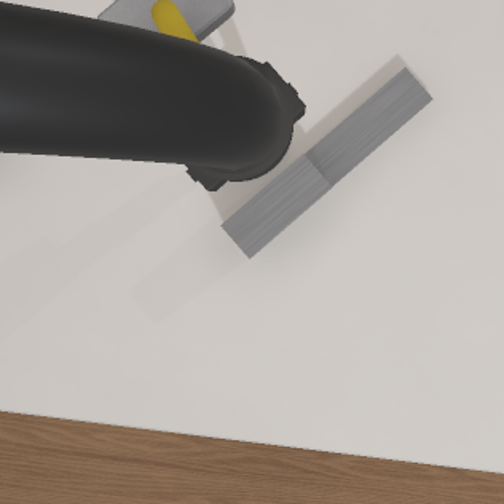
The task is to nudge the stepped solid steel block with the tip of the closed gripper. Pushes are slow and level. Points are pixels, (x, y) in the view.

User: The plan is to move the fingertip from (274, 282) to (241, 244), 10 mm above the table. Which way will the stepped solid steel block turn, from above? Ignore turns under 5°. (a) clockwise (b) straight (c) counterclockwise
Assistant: a
